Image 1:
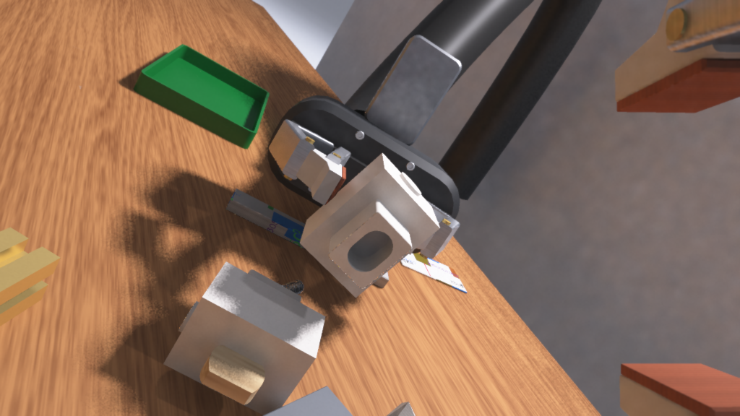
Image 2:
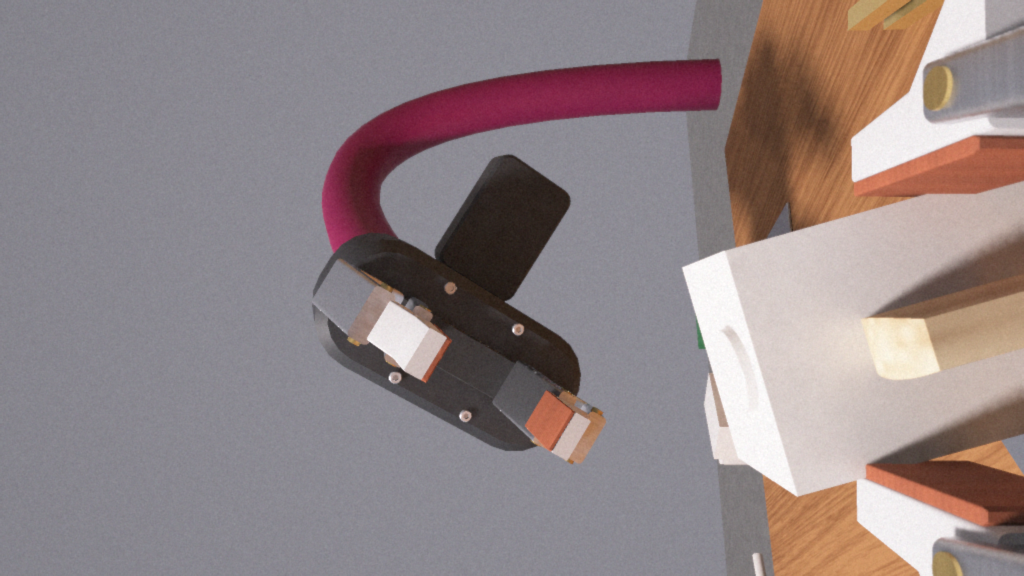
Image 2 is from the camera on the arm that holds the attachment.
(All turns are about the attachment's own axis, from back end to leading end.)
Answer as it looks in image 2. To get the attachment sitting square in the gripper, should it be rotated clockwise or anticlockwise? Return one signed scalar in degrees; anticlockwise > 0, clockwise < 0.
-16.0
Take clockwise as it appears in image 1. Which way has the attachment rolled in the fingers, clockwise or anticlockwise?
clockwise
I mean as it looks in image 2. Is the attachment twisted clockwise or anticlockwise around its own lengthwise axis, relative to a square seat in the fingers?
anticlockwise
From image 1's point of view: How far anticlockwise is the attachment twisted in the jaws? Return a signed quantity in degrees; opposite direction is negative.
-16.0
